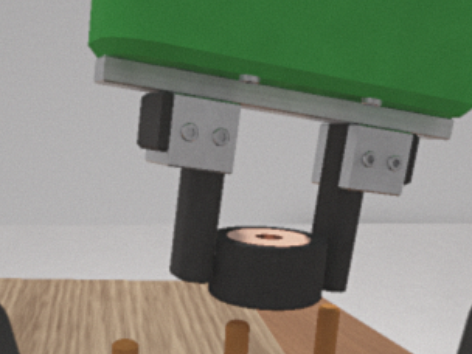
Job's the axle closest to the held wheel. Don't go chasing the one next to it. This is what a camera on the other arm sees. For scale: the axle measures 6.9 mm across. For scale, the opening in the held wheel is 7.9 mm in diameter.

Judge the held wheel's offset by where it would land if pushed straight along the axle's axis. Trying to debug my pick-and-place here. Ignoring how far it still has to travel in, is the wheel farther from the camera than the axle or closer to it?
Farther
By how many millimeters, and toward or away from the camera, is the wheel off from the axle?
3.6 mm away from the camera.
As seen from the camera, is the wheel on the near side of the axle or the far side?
far
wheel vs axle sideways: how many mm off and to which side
6.9 mm, right
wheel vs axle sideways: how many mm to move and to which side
6.9 mm, left
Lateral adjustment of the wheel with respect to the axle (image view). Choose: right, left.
Left
